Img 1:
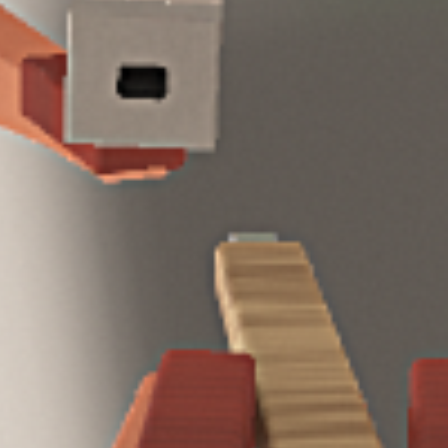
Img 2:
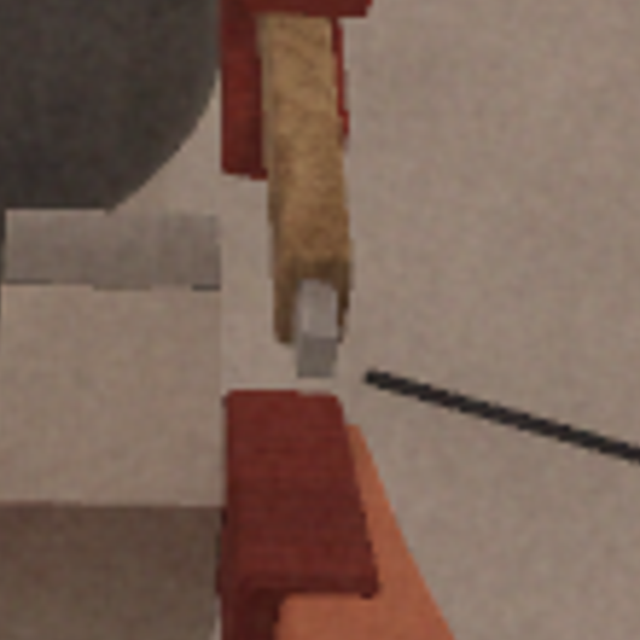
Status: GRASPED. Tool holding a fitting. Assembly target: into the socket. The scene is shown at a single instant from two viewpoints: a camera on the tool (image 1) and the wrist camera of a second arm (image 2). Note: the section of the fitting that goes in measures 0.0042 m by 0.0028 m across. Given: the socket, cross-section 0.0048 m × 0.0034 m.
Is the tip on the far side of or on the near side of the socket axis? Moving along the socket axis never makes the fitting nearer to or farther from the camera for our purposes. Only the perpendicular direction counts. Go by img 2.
Far side
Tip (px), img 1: (252, 246)
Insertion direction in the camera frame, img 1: [-0.09, -0.30, 0.95]
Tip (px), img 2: (317, 357)
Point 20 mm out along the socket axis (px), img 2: (116, 88)
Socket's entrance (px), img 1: (142, 82)
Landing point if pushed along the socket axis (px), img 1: (252, 229)
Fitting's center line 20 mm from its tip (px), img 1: (277, 323)
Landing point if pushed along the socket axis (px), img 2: (320, 411)
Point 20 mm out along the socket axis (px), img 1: (131, 139)
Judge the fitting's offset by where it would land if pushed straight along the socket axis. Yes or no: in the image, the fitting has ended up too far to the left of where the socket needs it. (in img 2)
No
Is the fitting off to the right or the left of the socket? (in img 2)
It's off to the right.
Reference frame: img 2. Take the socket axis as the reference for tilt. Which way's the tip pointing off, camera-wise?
Toward the camera.
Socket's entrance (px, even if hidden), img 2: (110, 288)
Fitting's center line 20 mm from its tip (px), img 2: (305, 184)
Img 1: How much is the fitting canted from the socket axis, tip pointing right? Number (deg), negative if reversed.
-6
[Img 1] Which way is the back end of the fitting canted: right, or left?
It's canted right.
